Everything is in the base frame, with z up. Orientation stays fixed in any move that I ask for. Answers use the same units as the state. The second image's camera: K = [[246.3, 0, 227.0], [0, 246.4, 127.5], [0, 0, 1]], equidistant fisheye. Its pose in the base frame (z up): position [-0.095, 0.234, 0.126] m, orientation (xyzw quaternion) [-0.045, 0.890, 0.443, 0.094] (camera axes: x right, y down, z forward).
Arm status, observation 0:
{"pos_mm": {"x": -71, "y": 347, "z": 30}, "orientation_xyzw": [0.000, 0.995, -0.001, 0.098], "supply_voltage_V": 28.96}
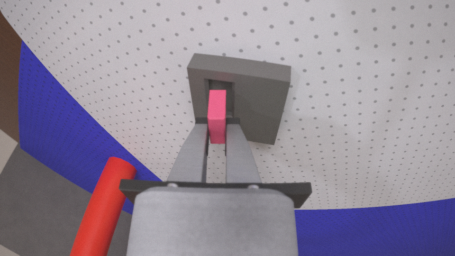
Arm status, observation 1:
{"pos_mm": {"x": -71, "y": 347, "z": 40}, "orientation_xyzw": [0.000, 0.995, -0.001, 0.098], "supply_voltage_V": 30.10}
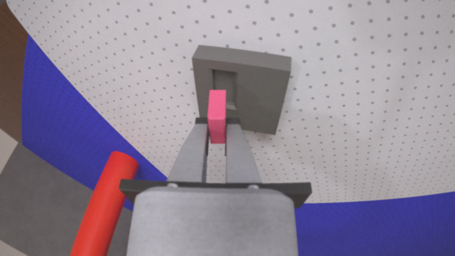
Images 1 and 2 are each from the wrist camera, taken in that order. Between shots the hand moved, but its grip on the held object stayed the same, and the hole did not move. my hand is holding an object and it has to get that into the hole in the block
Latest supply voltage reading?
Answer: 30.10 V

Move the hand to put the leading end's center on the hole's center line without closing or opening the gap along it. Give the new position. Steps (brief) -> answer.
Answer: Now at {"x": -71, "y": 347, "z": 40}
Move by {"x": 0, "y": 1, "z": 0}
x: -71 + 0 = -71
y: 347 + 1 = 348
z: 40 + 0 = 40
Answer: {"x": -71, "y": 348, "z": 40}

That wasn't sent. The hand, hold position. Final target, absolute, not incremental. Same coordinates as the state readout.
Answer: {"x": -71, "y": 347, "z": 40}

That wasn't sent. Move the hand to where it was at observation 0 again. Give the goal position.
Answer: {"x": -71, "y": 347, "z": 30}
